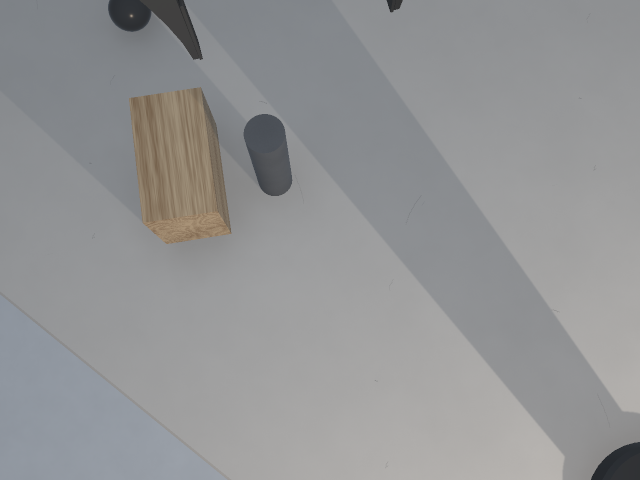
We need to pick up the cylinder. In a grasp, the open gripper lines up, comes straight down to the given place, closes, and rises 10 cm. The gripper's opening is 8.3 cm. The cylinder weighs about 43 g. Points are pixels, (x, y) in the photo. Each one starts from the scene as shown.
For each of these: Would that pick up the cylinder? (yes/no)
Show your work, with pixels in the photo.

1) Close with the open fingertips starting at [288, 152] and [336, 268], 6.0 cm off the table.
Way in: a finger hits the cylinder at [278, 135].
Answer: no

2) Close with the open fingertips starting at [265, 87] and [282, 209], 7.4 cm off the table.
Way in: clear.
The fingers overlap it by 2.1 cm from their tips.
Width at the pads: 2.5 cm
Once gripped, the pads press on it head-on.
Weight: about 43 g
Center of mass: [270, 159], 0.4 cm horizontally from the middle of where it's gripped
The pads can hold that.
Answer: yes
